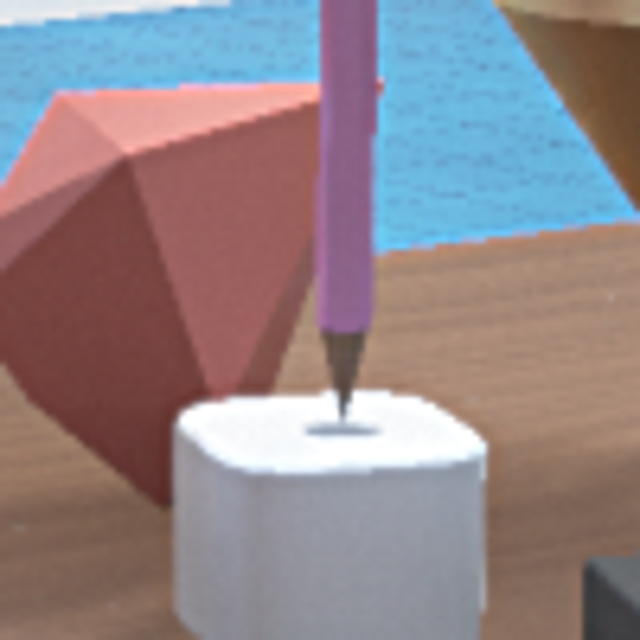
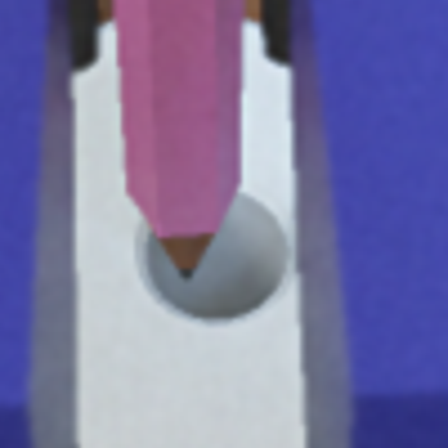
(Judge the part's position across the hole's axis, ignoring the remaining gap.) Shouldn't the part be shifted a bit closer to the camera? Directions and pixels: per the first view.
Yes

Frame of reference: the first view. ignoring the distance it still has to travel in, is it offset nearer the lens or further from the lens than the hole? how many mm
further from the lens, 3 mm
